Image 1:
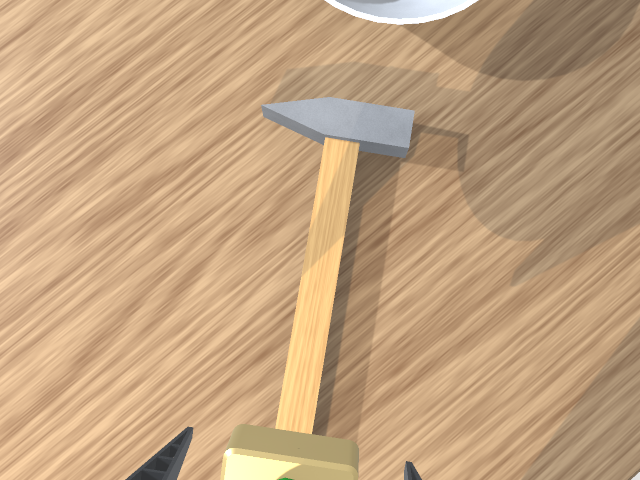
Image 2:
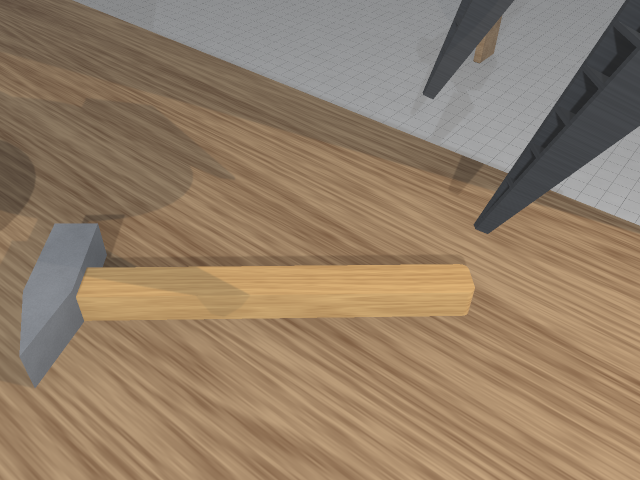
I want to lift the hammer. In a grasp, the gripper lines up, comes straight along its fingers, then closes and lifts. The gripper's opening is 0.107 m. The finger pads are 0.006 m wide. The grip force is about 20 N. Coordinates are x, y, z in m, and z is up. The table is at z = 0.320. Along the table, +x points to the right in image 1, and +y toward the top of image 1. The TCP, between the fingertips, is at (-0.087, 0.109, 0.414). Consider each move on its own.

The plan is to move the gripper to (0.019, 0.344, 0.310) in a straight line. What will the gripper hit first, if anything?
The hammer

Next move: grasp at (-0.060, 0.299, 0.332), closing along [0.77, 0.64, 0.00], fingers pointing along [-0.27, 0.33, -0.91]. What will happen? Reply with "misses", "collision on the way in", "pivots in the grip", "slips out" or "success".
pivots in the grip

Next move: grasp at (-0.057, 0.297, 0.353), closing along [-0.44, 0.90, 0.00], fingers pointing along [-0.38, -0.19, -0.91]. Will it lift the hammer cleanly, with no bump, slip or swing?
No.

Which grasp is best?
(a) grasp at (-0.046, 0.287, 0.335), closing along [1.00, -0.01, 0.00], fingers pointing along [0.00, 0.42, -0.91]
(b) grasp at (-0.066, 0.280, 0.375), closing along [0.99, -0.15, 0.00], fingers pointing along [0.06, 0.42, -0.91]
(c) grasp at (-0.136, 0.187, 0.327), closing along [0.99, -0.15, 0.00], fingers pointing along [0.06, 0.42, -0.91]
(a)

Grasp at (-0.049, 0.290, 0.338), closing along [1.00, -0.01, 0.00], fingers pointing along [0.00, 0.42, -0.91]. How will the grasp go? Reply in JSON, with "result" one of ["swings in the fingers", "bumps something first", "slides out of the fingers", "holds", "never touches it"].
{"result": "holds"}
